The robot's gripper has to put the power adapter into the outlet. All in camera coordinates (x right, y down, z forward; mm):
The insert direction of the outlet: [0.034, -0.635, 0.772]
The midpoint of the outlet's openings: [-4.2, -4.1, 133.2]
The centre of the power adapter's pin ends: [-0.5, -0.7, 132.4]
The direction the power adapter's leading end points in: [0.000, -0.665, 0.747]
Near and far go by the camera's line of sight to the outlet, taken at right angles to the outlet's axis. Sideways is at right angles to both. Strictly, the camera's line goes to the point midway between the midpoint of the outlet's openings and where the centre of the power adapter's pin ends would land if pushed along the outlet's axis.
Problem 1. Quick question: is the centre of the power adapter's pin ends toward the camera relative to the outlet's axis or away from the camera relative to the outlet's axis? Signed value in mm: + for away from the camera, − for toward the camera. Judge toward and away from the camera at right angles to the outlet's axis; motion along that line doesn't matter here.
2

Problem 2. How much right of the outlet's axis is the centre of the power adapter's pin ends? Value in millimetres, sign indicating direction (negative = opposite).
4

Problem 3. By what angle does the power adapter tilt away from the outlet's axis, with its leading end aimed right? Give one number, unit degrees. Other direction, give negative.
-2

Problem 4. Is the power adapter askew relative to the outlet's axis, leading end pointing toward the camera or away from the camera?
toward
